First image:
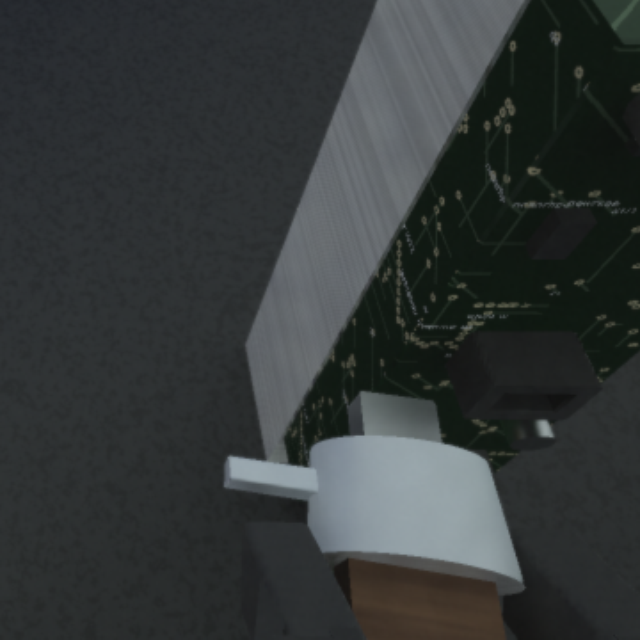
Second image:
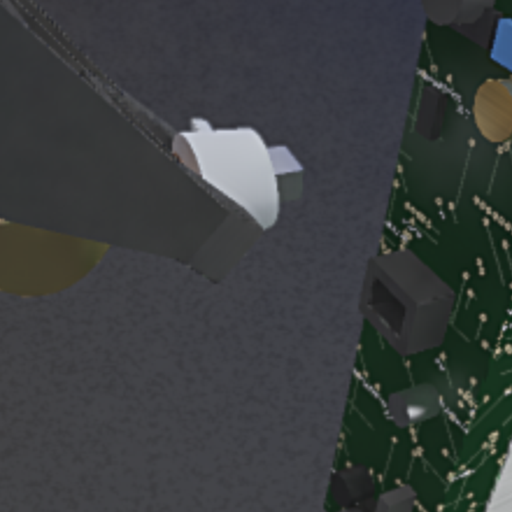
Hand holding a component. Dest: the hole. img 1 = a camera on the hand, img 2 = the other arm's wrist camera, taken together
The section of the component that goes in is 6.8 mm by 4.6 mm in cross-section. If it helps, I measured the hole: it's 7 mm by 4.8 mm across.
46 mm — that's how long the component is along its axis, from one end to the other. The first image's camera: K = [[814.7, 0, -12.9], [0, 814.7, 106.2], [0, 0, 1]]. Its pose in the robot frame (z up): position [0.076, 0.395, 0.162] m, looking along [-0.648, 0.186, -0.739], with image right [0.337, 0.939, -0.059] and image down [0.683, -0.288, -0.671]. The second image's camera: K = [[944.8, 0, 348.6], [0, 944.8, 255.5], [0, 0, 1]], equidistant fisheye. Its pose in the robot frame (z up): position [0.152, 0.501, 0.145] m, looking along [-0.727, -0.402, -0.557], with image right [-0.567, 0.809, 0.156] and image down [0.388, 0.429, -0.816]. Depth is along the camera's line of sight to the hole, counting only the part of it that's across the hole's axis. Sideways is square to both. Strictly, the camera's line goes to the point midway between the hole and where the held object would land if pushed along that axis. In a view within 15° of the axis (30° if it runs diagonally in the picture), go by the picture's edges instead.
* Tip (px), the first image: (389, 403)
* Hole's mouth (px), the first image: (530, 403)
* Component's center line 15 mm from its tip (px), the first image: (411, 575)
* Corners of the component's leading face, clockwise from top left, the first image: (359, 390), (435, 400), (419, 415), (347, 405)
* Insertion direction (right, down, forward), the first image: [0.04, -0.74, 0.67]
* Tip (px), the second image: (293, 171)
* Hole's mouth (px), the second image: (386, 307)
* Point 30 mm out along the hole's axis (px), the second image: (179, 364)
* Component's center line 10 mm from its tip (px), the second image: (224, 183)
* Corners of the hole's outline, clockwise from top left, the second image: (374, 277), (405, 308), (398, 336), (368, 305)
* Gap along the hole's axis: 0.0046 m
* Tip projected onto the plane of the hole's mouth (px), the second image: (321, 166)
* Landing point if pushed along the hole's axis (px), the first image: (376, 358)
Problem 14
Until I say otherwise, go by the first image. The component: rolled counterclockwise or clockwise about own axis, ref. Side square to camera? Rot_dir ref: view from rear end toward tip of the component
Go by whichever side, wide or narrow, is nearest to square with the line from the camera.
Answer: Clockwise
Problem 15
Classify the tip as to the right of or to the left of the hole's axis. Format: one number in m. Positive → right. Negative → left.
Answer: -0.0126
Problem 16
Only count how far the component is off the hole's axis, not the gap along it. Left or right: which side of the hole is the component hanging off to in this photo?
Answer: left
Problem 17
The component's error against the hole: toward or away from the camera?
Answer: Toward
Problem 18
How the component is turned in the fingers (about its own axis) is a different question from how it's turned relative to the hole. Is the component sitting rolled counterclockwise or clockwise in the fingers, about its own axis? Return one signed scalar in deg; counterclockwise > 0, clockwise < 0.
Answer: 1
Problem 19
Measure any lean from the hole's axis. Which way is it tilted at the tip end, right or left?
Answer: right
